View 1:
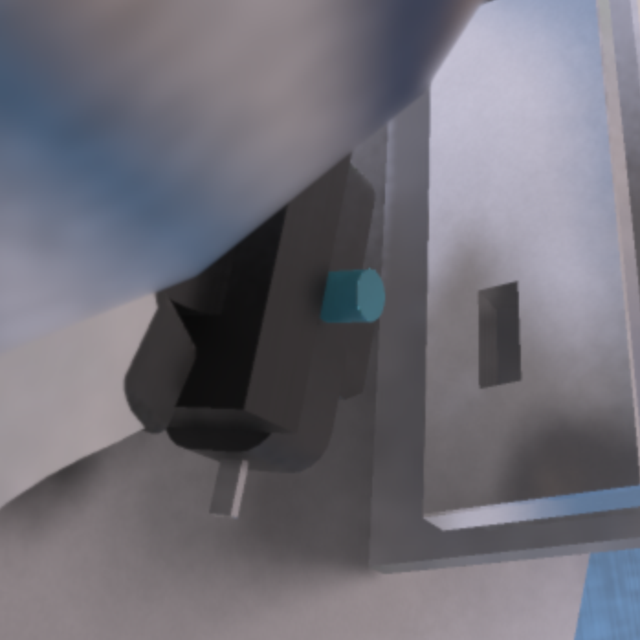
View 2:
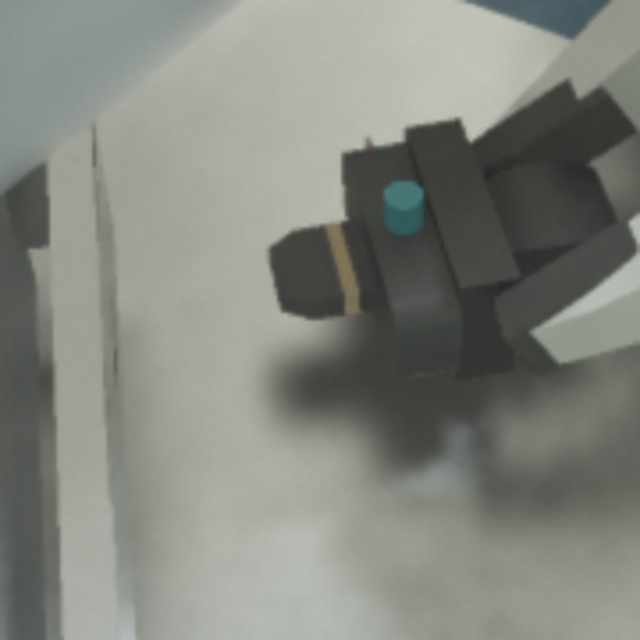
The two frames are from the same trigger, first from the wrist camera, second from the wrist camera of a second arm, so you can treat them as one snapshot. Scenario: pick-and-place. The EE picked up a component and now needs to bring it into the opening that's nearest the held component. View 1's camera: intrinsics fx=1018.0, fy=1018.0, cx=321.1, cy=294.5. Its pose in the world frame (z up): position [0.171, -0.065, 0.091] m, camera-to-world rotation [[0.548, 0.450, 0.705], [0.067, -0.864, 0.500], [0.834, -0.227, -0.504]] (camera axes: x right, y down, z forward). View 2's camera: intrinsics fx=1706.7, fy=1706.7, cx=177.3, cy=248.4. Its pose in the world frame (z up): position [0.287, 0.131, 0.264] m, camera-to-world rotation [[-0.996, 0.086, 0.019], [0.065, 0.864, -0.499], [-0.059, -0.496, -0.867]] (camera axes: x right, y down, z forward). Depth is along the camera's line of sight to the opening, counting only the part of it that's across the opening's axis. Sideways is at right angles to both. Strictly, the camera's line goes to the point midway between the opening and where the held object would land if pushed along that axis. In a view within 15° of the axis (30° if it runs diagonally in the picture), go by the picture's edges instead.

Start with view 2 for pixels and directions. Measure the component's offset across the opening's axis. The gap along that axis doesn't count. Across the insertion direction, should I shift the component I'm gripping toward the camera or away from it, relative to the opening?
I should shift it toward the camera.

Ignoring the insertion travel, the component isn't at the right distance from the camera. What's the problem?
It's too far from the camera.

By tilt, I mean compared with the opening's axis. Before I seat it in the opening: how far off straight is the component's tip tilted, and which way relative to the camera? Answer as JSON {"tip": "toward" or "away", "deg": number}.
{"tip": "toward", "deg": 3}

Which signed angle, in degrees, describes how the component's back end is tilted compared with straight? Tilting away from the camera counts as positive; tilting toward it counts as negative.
+3°

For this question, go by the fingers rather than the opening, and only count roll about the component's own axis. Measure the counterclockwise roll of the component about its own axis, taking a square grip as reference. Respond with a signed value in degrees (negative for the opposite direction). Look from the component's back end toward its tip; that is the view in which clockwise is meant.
11

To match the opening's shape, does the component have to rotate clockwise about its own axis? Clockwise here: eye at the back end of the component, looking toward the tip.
No

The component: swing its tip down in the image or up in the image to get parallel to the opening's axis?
Up
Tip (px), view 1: [359, 354]
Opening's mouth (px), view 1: [498, 333]
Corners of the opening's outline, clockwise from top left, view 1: [478, 290], [518, 280], [521, 380], [479, 389]
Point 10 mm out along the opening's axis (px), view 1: [470, 305]
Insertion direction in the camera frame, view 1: [0.55, 0.45, 0.70]
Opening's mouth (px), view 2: [114, 340]
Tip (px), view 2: [273, 279]
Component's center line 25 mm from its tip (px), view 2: [426, 253]
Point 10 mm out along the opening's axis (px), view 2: [179, 335]
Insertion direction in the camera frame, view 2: [-1.00, 0.09, 0.02]
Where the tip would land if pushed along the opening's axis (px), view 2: [115, 293]
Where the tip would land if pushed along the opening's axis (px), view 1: [444, 421]
